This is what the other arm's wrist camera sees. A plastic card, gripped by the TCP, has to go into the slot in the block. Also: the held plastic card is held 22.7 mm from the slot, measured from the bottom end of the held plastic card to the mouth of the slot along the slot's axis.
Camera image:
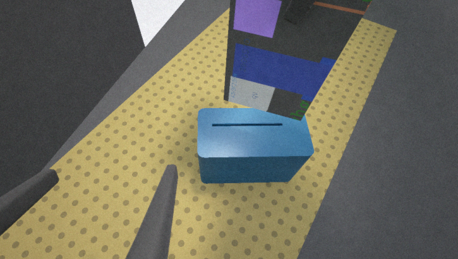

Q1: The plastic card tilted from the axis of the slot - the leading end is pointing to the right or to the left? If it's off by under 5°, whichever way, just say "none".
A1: none
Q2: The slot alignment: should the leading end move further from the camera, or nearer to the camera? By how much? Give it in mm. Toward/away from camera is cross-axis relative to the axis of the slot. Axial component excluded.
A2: further, 2 mm
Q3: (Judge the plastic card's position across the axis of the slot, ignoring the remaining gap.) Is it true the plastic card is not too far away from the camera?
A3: Yes
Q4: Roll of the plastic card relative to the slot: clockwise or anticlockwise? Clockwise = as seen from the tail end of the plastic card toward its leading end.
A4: clockwise
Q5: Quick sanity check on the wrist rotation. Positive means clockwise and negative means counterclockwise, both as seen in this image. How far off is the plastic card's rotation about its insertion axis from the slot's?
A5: 20°
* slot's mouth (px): (247, 124)
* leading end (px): (261, 109)
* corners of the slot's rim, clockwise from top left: (212, 123), (281, 123), (281, 125), (212, 125)
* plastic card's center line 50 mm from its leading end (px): (281, 44)
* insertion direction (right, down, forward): [-0.03, 0.46, 0.89]
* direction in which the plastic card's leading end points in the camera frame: [-0.03, 0.46, 0.89]
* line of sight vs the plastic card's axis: 40°
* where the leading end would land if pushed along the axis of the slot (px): (255, 128)
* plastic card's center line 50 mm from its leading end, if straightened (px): (281, 44)
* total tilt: 0°
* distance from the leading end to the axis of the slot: 7 mm
